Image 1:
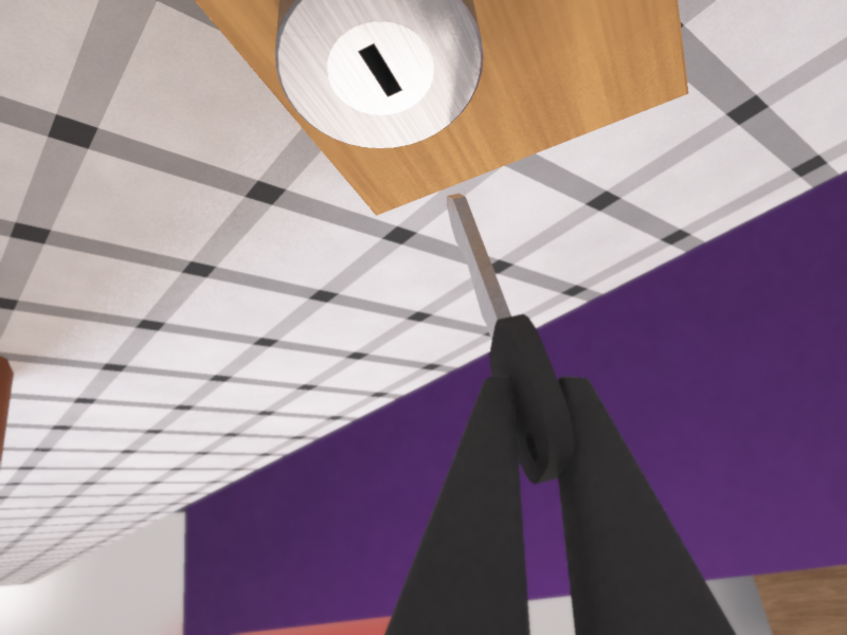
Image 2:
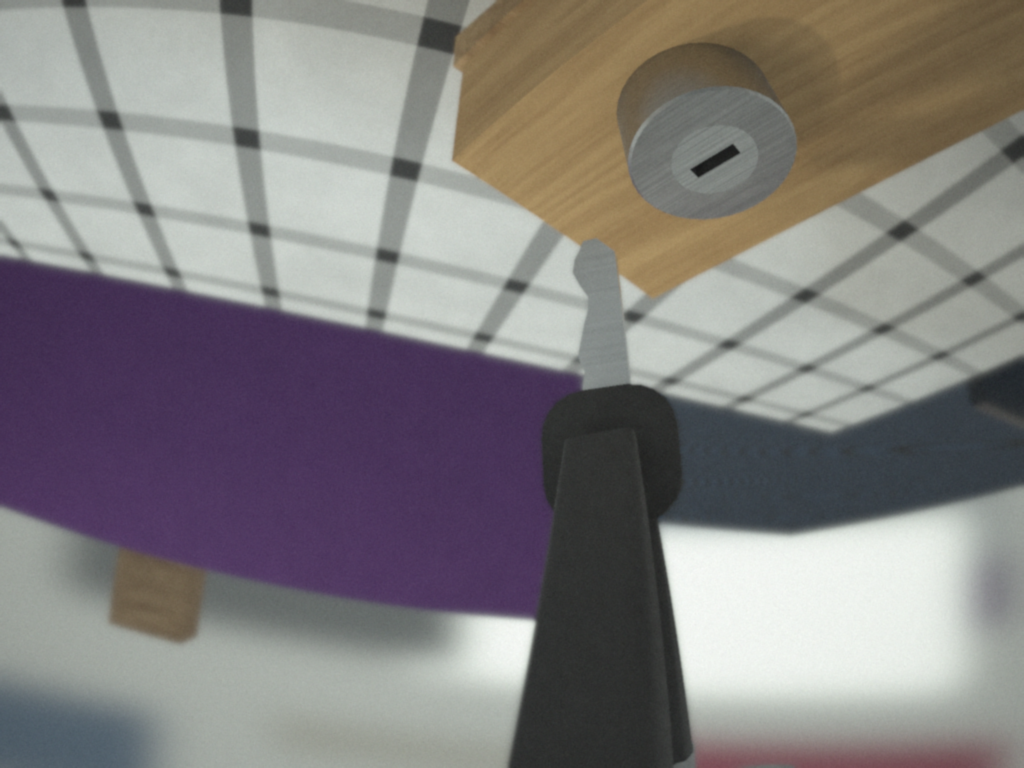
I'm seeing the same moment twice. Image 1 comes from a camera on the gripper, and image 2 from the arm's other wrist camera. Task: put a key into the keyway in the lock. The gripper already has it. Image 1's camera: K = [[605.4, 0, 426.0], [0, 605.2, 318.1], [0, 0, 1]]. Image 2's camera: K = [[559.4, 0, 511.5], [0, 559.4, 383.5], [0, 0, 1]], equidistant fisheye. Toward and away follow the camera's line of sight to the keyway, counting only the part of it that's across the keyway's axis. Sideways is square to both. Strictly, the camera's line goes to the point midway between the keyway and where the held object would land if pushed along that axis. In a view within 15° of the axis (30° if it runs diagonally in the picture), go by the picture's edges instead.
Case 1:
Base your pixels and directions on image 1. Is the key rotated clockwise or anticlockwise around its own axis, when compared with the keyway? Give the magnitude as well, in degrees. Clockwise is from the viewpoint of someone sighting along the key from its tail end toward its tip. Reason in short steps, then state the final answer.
Across its tip, its midline runs from (446, 200) to (458, 197)
Matched to the keyway, that would run from (447, 202) to (458, 196)
So it's rolled about 25° clockwise
So: 25° clockwise
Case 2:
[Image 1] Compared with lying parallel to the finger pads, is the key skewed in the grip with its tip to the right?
no
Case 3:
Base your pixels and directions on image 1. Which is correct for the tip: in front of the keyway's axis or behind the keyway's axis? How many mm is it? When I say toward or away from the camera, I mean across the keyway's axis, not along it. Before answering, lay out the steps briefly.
Image 1: tip at (452, 199), keyway at (381, 71)
Image 2: tip at (591, 242), keyway at (715, 160)
Let g be the gap along the axis, d the offset away from image 1's camera, and s the offset to the right in image 1
s ≈ 8.1 mm
In image 1 it looks 18.8 mm out along the axis: 0.58 g + 0.81 d - 0.07 s = 18.8
In image 2 it looks 5.8 mm out along the axis: 0.68 g - 0.06 d + 0.73 s = 5.8
Solving: g = 1.8 mm, d = 22.6 mm
So: 22.6 mm behind
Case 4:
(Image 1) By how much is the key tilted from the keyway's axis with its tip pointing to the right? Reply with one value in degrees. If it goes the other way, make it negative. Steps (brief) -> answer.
Tip at (452, 199)
30 mm back along its center line: (515, 368)
If it were straight, that would be at (476, 370)
The difference has a component of 40.2 px to the right
At about 7.65 px/mm, that's 40.2 / 7.65 = 5.3 mm
Its tail end leans asin(5.3 / 30) = 10° that way, so its tip points to the left
So: -10
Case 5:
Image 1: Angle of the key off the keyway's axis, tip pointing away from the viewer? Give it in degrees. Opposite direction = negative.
-3
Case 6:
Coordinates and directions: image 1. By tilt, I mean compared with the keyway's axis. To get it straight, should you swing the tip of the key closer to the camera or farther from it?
farther
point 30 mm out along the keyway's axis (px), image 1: (392, 260)
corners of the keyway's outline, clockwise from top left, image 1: (357, 50), (373, 42), (403, 90), (387, 97)
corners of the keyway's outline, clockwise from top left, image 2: (689, 169), (732, 143), (740, 152), (698, 177)
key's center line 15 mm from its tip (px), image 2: (600, 327)
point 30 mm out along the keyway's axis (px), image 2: (769, 332)
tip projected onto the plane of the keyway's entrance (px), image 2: (590, 233)
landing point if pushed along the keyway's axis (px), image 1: (451, 190)
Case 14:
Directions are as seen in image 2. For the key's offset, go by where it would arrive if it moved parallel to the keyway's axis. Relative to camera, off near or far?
Far
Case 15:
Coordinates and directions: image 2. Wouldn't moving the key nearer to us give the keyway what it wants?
Yes
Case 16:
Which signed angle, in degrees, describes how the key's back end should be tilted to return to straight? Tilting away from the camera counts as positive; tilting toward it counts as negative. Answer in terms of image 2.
-10°
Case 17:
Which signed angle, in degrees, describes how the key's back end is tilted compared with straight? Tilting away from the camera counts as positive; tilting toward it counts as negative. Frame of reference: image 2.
+10°
